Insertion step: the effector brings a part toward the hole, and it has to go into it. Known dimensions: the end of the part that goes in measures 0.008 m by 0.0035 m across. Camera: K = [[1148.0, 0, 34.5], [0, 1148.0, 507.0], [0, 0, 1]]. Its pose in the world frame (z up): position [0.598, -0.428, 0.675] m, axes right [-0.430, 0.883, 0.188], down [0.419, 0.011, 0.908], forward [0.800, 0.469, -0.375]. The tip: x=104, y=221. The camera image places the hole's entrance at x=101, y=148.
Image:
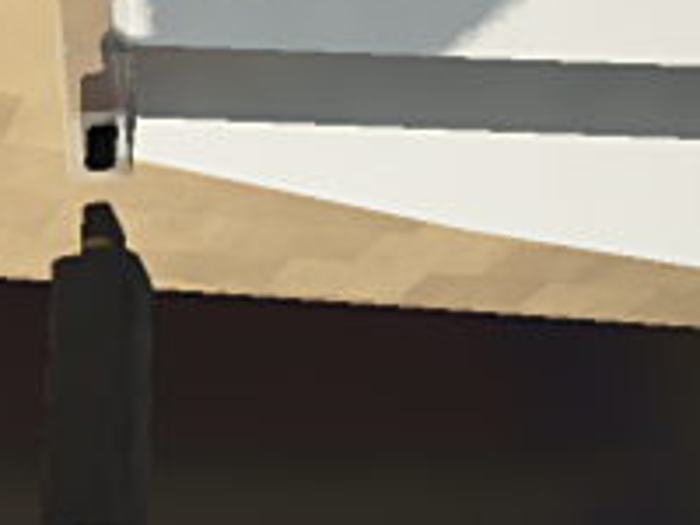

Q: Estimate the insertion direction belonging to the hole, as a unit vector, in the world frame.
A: [-0.05, 0.12, -0.99]
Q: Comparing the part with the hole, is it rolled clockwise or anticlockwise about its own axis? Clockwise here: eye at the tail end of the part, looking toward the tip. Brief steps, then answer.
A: Across its tip, its midline runs from x=89, y=223 to x=118, y=218
Matched to the hole, that would run from x=89, y=220 to x=119, y=221
So it's rolled about 19° anticlockwise
Final answer: anticlockwise
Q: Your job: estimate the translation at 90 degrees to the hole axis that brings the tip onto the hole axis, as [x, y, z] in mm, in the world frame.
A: [-1.4, -0.2, 0.0]
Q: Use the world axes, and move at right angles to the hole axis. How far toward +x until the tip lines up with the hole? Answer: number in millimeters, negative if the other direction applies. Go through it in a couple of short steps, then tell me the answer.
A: Move to the right ≈ 0.6 mm, along [-0.54, 0.83, 0.12]
Move further from the camera ≈ -1.3 mm, along [0.84, 0.54, 0.02]
x: 0.6 × -0.54 + -1.3 × 0.84 = -1.4 mm
Final answer: -1.4
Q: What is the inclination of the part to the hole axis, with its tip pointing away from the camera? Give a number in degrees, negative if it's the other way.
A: -1
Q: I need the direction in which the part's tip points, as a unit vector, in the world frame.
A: [-0.13, 0.20, -0.97]
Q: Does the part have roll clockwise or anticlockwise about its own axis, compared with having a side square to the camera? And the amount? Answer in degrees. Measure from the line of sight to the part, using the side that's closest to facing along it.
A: 18° anticlockwise
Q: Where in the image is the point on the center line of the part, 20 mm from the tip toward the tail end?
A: x=99, y=373
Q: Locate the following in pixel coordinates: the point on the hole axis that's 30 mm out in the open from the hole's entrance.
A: x=124, y=368
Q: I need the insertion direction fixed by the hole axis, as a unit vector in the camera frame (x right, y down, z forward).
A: [-0.06, -0.92, 0.39]
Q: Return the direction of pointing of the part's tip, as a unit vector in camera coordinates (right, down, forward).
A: [0.05, -0.93, 0.36]
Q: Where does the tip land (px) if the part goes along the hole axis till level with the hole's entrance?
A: x=97, y=155
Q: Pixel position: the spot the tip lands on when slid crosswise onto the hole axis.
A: x=108, y=213
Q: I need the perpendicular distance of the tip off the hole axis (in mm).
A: 1.4
